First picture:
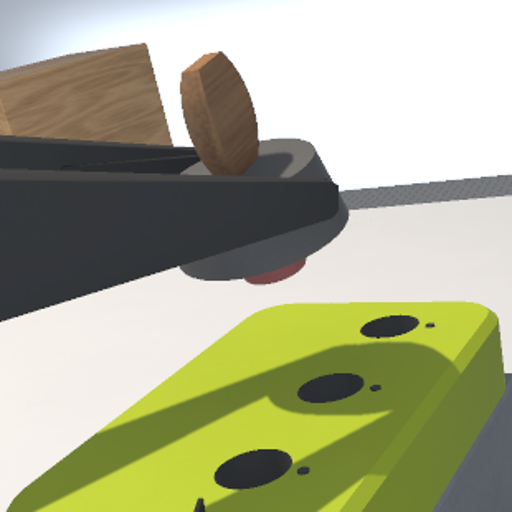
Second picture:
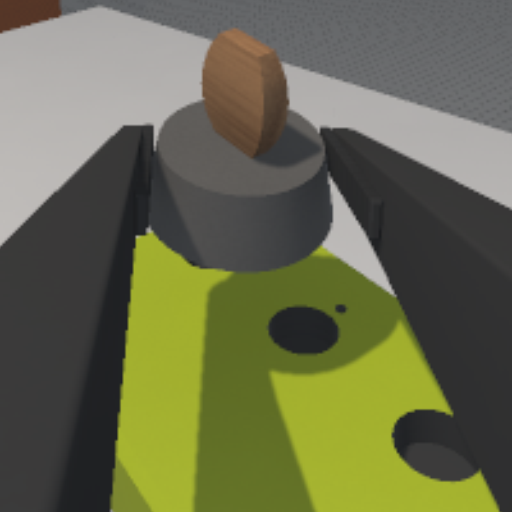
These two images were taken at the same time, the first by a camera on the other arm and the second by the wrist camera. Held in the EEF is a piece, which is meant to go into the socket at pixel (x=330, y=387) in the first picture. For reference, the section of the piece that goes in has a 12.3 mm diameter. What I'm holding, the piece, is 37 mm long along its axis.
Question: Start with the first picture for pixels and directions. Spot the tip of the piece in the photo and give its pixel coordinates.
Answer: (275, 268)
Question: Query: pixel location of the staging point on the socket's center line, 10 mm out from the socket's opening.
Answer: (320, 337)
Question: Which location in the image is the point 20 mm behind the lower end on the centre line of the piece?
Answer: (238, 164)
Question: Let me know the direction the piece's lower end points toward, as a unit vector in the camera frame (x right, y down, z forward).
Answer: [0.23, 0.77, 0.60]
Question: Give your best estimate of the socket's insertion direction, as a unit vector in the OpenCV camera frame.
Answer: [0.14, 0.87, 0.47]
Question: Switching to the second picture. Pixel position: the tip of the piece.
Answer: (234, 231)
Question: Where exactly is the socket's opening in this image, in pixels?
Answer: (303, 329)
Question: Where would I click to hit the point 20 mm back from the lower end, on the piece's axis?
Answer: (240, 136)
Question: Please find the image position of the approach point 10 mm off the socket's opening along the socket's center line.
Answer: (302, 282)
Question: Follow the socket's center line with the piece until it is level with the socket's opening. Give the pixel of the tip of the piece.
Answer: (239, 332)
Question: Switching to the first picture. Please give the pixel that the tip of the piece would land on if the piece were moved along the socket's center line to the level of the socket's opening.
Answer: (298, 372)
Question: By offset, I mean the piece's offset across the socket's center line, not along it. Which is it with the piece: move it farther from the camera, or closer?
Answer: Move it closer to the camera, 10.2 mm.
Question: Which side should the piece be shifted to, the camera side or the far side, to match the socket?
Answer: The camera side, 10.2 mm.
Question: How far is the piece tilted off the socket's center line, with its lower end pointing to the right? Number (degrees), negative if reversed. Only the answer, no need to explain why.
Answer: +6
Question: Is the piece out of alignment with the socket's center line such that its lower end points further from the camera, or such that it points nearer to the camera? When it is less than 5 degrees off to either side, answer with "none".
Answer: Further
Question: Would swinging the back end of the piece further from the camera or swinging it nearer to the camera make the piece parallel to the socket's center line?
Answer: Further
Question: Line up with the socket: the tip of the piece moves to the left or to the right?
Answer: Right
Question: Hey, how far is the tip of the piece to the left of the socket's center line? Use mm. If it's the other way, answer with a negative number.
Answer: +5.3
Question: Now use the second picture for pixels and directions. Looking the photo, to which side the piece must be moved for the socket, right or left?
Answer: Right
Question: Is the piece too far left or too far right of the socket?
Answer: left
